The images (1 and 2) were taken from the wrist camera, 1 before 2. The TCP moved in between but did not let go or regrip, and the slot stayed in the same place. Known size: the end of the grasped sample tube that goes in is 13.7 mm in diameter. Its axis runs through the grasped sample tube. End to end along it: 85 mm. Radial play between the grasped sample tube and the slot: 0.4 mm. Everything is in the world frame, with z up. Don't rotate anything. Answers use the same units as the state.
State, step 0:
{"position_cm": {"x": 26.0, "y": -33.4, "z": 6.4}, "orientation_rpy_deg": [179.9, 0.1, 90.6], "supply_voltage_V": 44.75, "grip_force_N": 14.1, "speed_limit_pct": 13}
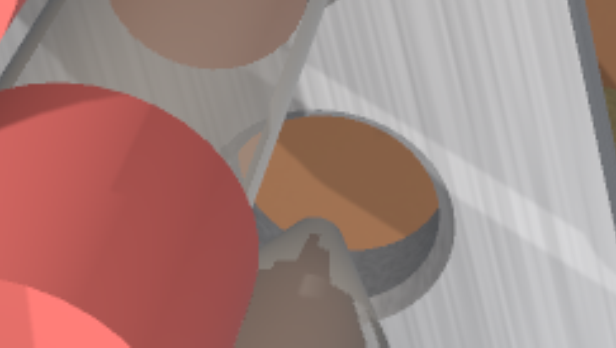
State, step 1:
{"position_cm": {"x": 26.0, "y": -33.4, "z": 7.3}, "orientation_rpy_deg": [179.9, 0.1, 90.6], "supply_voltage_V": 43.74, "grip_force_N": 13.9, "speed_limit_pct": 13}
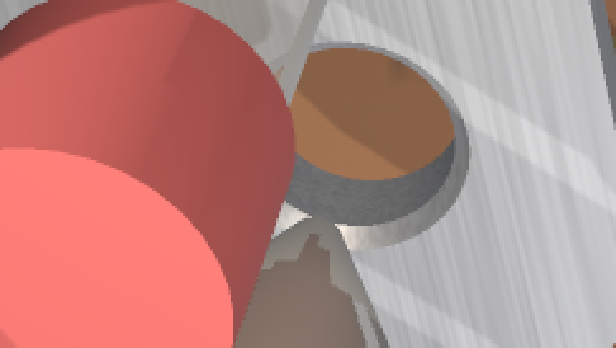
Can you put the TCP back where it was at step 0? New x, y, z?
{"x": 26.0, "y": -33.4, "z": 6.4}

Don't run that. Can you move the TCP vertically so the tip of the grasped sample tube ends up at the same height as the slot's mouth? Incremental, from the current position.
{"x": 0.0, "y": 0.0, "z": -1.1}
